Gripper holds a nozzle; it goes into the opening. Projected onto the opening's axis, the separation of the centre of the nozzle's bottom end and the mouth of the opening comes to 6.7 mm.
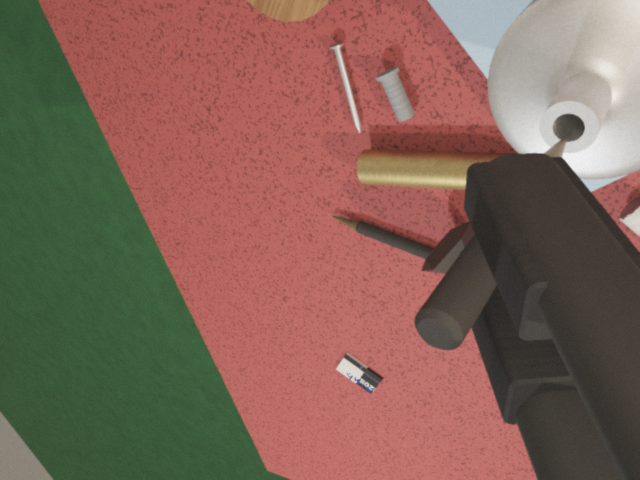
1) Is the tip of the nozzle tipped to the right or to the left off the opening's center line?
Right

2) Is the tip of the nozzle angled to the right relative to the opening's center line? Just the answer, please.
Yes

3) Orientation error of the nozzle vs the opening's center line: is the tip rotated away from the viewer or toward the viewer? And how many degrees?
0°
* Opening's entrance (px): (568, 127)
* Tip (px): (563, 140)
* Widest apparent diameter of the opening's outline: 32 px
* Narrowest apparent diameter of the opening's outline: 28 px
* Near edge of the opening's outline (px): (575, 114)
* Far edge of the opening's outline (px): (562, 140)
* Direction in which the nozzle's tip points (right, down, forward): [0.54, -0.52, 0.66]
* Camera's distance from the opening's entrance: 14.5 cm
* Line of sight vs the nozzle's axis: 27°
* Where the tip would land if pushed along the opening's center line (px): (570, 128)
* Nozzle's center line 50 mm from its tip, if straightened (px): (497, 272)
